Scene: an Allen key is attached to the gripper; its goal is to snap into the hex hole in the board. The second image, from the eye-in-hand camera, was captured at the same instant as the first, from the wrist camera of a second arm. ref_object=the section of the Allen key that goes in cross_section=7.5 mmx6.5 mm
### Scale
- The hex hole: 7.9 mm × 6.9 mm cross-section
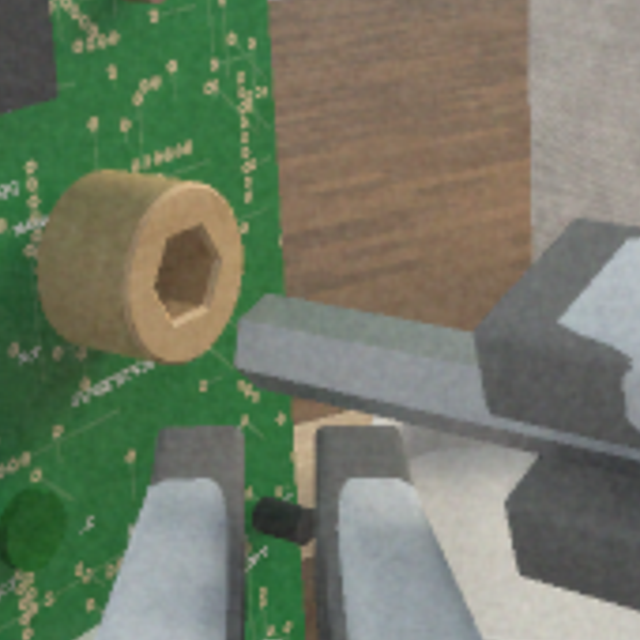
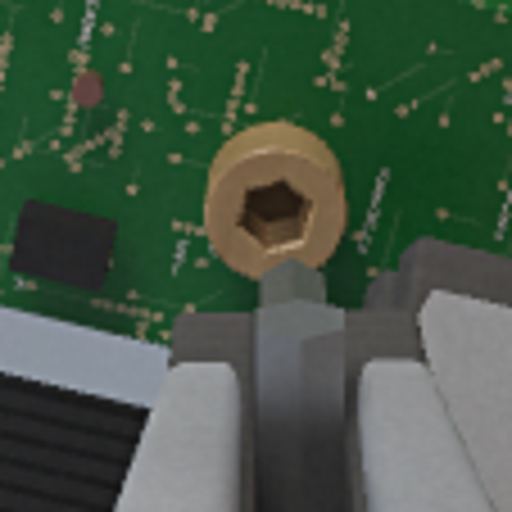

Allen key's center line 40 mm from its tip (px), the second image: (299, 480)
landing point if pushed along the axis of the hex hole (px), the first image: (160, 319)
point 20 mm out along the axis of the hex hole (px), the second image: (276, 286)
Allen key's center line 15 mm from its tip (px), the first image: (423, 375)
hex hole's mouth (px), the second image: (275, 217)
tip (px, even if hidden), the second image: (291, 289)
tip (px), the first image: (258, 339)
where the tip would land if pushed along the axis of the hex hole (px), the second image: (290, 255)
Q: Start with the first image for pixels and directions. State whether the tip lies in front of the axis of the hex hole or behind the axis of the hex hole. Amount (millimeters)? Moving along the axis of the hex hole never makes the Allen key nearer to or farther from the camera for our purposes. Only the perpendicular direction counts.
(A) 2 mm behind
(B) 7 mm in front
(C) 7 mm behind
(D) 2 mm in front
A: D
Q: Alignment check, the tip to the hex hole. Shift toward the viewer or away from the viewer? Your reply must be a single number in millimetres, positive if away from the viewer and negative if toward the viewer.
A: 2
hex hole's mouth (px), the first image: (188, 274)
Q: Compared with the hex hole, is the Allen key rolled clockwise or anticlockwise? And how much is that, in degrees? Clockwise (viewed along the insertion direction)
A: anticlockwise, 15 degrees
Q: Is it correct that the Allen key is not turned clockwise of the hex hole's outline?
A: Yes
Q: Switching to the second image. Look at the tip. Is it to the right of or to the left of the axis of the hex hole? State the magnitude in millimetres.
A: right, 1 mm
